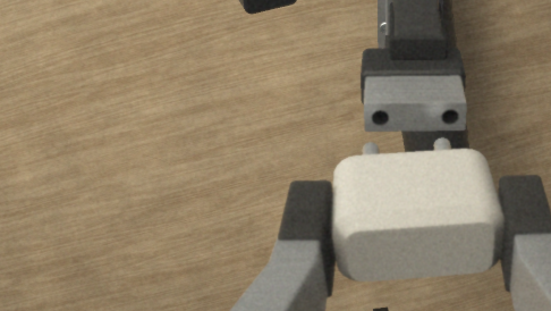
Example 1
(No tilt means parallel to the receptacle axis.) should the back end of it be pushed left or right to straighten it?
left
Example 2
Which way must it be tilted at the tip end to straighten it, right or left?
right
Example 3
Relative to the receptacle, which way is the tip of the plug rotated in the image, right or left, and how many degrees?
Left, 3 degrees
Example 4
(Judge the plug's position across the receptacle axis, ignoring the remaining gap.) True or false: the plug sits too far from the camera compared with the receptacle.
True
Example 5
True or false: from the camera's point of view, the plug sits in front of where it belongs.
False
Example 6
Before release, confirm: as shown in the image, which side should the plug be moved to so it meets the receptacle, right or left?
Right
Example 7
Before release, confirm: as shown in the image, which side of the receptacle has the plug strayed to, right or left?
Left
